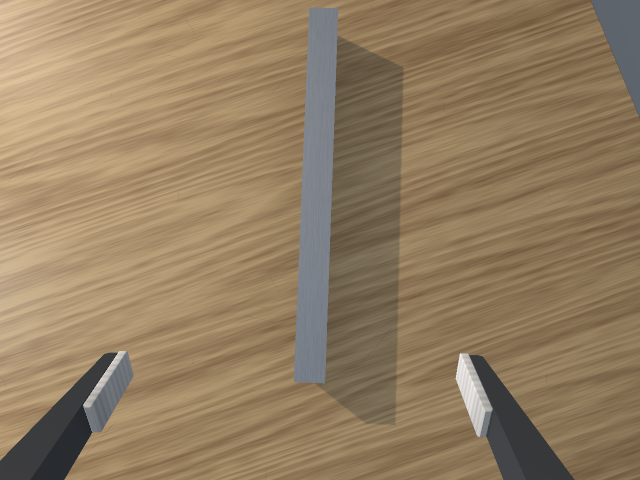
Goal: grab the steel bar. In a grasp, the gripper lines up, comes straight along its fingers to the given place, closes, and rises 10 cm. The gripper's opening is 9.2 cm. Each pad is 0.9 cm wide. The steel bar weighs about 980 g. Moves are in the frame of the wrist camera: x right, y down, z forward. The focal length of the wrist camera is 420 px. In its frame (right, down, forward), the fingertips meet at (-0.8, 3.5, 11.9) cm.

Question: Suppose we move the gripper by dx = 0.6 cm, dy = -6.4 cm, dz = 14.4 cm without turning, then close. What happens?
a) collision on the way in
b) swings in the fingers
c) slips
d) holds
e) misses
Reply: d
